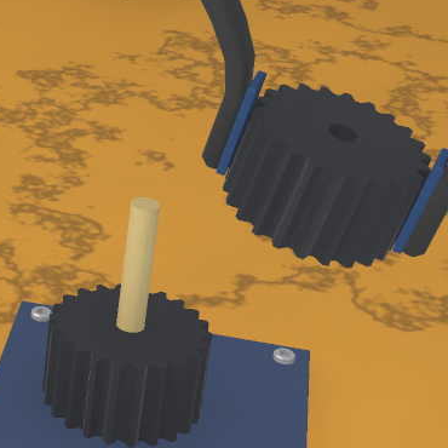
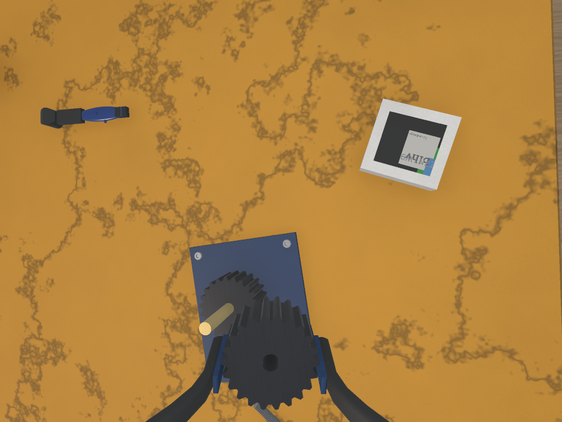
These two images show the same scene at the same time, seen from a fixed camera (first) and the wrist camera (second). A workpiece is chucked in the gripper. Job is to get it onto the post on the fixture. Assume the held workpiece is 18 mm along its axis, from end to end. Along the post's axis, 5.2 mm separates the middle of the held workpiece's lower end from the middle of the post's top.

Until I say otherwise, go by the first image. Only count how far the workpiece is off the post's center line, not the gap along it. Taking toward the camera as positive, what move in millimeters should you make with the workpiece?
-3.8 mm
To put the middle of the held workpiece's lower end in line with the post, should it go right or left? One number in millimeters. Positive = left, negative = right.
29.9
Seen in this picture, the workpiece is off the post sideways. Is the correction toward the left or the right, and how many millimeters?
Toward the left, 29.9 mm
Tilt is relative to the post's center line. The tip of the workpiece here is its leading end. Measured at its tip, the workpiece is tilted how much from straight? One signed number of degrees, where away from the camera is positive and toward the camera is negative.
+5°
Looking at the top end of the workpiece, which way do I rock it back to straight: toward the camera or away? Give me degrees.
Away from the camera, 5°
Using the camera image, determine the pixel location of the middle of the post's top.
(145, 203)
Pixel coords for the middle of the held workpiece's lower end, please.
(307, 212)
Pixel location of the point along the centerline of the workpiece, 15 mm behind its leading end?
(336, 147)
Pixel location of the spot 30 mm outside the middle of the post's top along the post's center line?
(163, 60)
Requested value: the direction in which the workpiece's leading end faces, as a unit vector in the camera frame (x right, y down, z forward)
[-0.21, 0.82, 0.53]
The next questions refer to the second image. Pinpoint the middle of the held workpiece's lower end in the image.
(271, 337)
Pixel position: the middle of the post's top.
(205, 328)
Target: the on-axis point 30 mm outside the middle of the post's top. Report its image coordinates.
(165, 363)
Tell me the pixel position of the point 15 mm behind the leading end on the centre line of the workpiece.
(270, 357)
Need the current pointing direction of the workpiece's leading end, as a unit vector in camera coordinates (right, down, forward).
[-0.02, -0.06, 1.00]
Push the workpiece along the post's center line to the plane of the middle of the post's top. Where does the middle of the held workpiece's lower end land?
(274, 331)
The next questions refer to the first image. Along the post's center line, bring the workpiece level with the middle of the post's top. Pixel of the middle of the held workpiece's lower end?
(302, 237)
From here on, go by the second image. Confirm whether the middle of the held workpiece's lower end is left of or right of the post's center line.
Right
